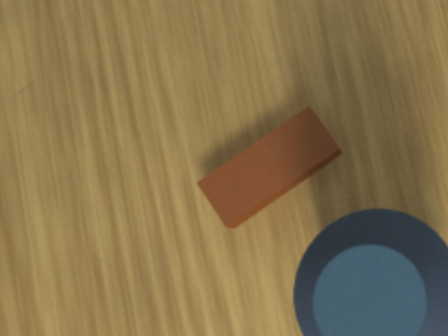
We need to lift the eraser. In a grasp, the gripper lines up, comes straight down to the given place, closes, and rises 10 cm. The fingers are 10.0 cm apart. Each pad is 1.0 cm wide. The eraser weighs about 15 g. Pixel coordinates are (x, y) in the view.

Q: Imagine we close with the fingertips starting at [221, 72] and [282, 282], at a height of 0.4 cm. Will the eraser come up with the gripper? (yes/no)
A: yes
